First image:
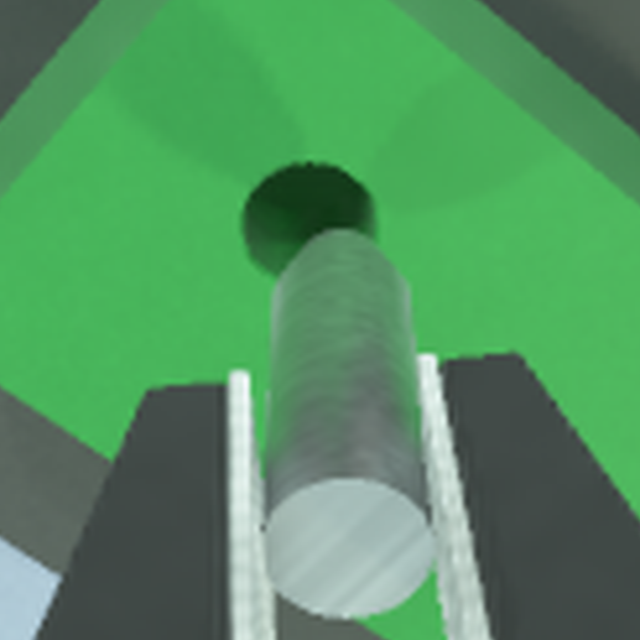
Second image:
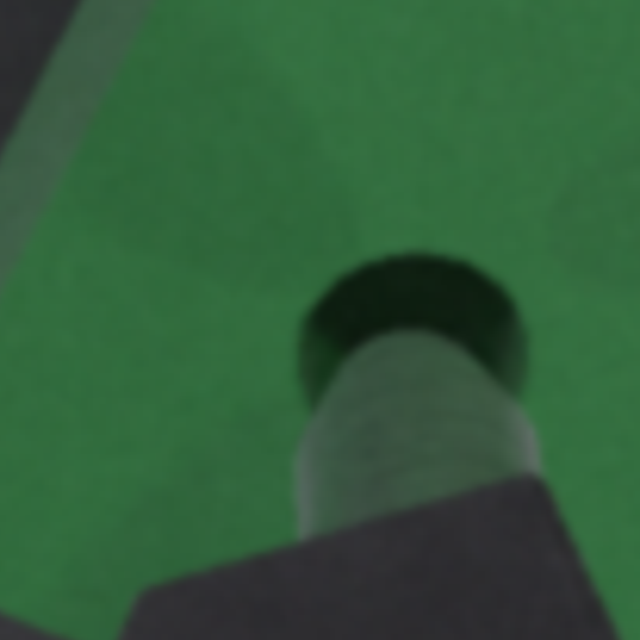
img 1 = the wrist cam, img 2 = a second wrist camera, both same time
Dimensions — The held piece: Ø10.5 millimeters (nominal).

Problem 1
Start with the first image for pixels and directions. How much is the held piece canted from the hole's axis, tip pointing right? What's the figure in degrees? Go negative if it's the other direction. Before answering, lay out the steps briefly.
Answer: Tip at (340, 268)
30 mm back along its center line: (345, 491)
If it were straight, that would be at (366, 487)
The difference has a component of 20.8 px left
At about 15.84 px/mm, that's 20.8 / 15.84 = 1.3 mm
Its rear end leans asin(1.3 / 30) = 2° that way, so its tip points right
=> 2
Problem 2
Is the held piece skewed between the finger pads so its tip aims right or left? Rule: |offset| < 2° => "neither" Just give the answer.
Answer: Right
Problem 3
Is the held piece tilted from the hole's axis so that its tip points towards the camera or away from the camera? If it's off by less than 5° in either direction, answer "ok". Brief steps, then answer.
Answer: If it were straight, the held piece would be seen about 28° from end-on
It's seen about 28° from end-on
Its rear end leans 28 - 28 = 0°
=> ok
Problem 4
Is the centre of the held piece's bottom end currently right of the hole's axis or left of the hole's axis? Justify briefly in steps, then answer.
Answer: Tip at (340, 268), hole at (309, 225)
Gap along the axis ≈ 8.1 mm
Pushed straight in, it lands at (335, 223)
Its miss has a component of 26.3 px right
Scale that way ≈ 12.33 px/mm
Offset = 26.3 / 12.33 = 2.1 mm
=> Right
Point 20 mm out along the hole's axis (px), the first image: (319, 348)
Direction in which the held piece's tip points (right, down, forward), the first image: [-0.05, -0.44, 0.90]
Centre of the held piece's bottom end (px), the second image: (408, 399)
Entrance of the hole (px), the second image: (414, 361)
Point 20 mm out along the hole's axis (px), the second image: (437, 571)
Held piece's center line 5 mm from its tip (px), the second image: (415, 455)
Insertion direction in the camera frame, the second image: [-0.09, -0.43, 0.90]
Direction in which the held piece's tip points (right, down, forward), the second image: [-0.11, -0.47, 0.88]
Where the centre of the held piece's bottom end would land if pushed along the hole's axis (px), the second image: (400, 322)
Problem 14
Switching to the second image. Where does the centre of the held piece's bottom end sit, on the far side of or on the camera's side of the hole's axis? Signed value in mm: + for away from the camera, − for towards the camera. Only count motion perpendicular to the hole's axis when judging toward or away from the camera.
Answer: -2.1
